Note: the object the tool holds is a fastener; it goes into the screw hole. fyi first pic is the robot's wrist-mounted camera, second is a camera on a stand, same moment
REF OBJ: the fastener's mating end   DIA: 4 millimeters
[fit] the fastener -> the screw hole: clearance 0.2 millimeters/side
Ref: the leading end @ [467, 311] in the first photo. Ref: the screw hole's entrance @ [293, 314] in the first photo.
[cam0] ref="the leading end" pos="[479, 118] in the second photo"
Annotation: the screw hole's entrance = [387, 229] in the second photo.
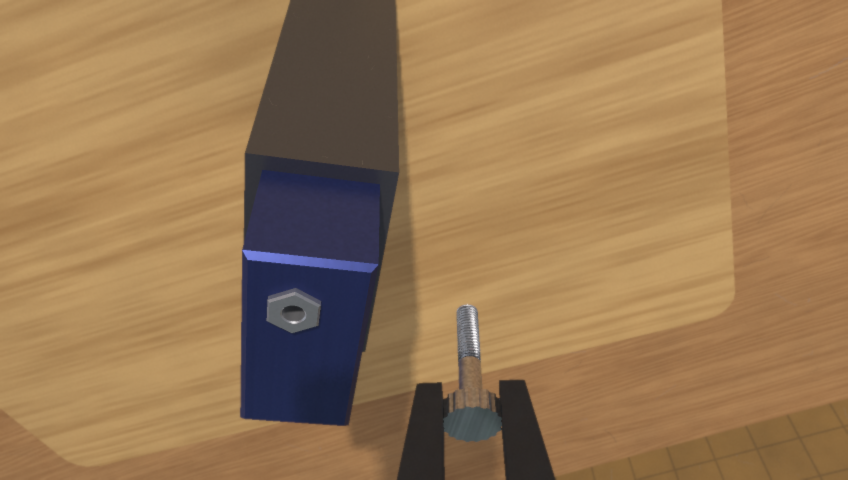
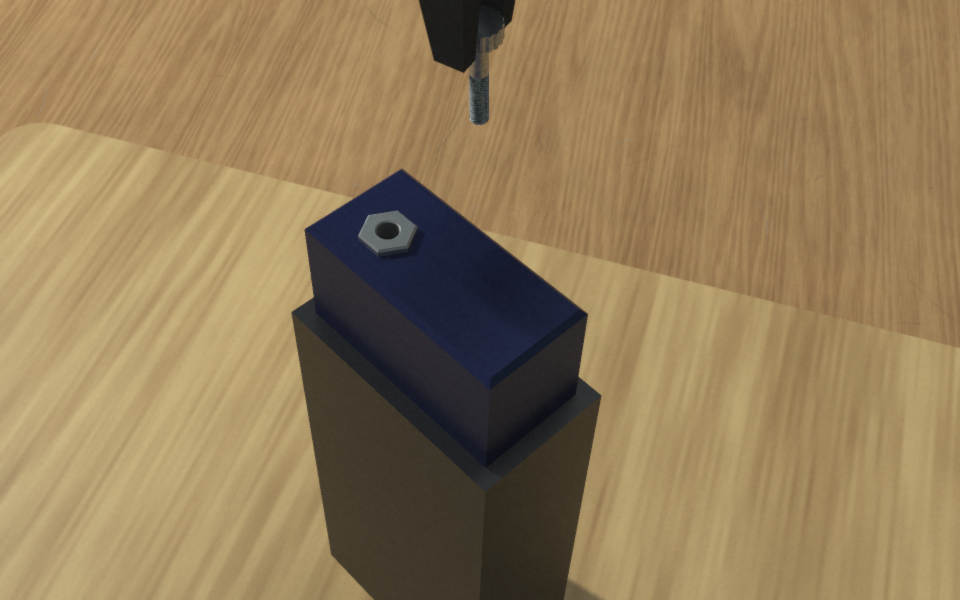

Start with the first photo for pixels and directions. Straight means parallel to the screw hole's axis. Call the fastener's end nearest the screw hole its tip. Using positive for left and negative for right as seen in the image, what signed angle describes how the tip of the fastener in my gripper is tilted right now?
-3°
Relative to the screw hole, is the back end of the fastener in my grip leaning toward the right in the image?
No
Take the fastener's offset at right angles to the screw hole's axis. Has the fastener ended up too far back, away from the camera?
No
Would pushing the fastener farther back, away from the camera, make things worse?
No
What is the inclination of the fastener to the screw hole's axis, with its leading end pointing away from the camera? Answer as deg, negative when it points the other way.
0
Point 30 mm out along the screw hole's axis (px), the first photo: [272, 455]
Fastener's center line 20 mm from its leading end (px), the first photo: [471, 401]
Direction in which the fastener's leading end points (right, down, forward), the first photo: [0.01, -0.65, 0.76]
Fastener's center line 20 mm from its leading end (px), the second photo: [478, 40]
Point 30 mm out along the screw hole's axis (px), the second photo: [381, 106]
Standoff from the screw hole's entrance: 3.0 mm
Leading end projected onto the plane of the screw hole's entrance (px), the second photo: [479, 130]
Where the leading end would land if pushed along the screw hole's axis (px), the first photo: [465, 299]
